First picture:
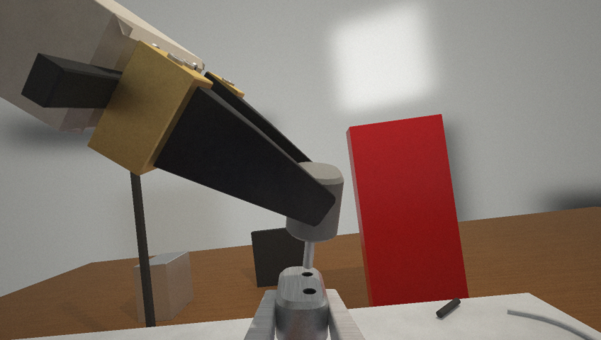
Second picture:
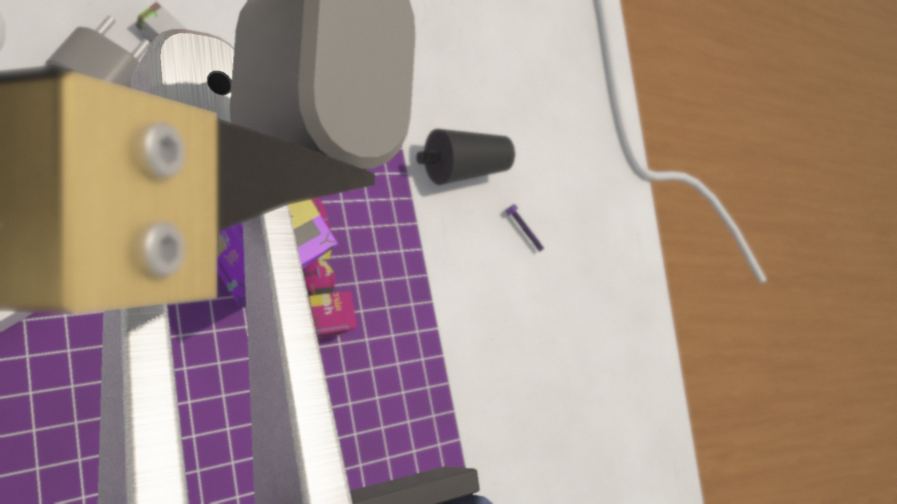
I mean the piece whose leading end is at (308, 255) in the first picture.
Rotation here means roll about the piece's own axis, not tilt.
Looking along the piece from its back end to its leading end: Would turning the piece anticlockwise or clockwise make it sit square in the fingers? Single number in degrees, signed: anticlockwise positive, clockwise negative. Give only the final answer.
+4

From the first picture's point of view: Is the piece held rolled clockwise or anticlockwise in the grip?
clockwise

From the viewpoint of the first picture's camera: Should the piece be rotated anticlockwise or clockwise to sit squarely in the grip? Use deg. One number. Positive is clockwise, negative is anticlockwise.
-4

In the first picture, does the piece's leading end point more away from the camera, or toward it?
away
